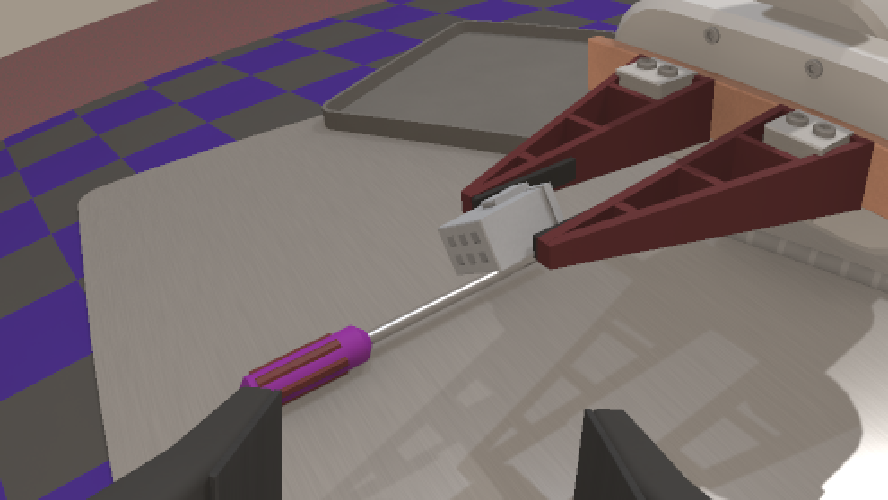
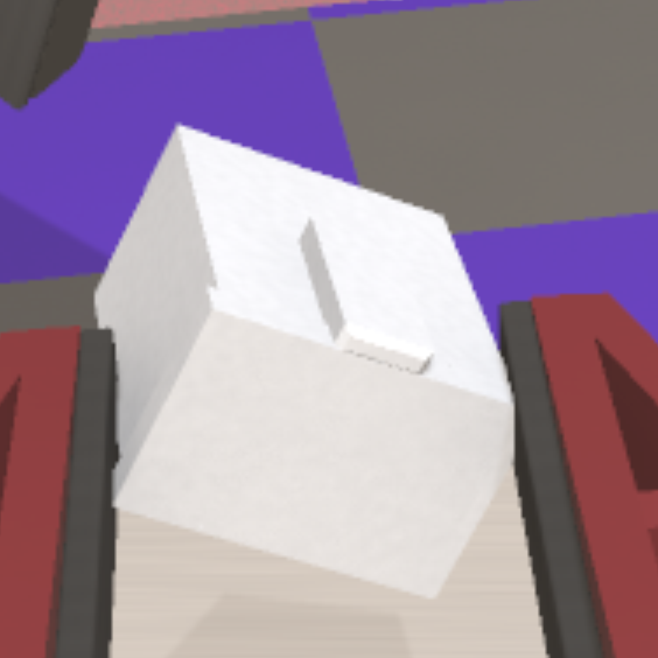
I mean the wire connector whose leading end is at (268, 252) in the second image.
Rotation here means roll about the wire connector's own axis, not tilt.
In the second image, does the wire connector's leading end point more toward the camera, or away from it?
away

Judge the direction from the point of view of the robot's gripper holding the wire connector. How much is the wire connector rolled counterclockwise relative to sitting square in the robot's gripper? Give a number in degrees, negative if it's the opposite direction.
-28
